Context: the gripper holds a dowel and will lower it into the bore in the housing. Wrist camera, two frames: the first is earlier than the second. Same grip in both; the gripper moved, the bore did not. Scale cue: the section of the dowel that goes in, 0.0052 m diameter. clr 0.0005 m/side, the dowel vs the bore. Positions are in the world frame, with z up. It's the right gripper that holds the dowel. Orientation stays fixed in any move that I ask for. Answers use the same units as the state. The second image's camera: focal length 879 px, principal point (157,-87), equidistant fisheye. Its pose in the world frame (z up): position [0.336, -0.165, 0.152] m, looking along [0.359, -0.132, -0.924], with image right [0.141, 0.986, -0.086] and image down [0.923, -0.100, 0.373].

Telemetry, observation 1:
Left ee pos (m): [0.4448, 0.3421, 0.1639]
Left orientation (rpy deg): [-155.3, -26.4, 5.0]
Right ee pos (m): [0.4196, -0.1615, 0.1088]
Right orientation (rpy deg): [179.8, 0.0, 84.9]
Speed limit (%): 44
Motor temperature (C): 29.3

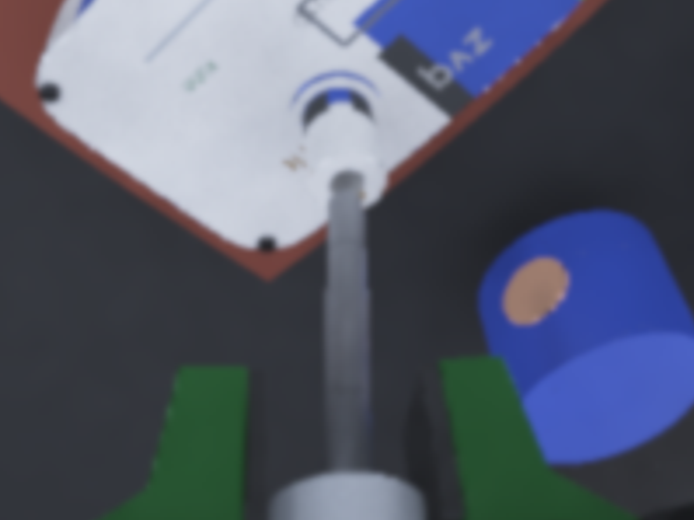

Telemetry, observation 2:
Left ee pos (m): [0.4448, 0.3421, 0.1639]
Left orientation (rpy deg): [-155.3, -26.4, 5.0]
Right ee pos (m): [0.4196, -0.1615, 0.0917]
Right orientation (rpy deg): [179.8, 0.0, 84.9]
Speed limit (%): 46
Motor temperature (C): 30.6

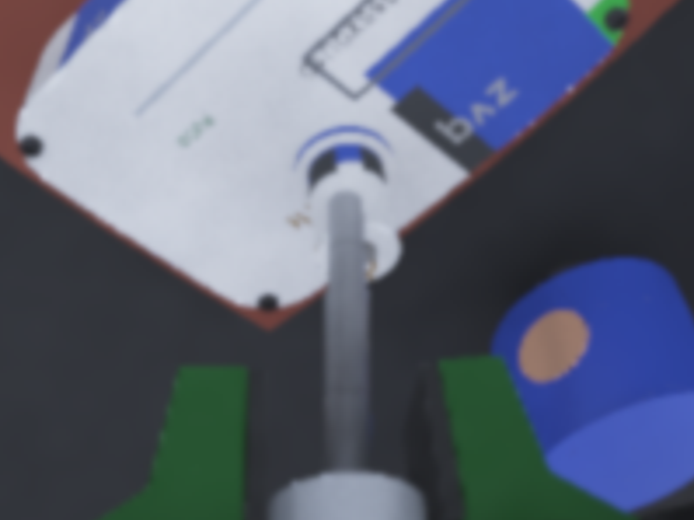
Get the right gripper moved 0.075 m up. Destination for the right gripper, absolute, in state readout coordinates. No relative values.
[0.4196, -0.1615, 0.1667]
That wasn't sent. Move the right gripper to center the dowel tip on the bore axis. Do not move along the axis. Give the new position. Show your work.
Now at [0.4196, -0.1615, 0.0917]
Move by [0.0117, 0.0017, 0.0000]
x: 0.4196 + 0.0117 = 0.4313
y: -0.1615 + 0.0017 = -0.1598
z: 0.0917 + 0.0000 = 0.0917
Final answer: [0.4313, -0.1598, 0.0917]
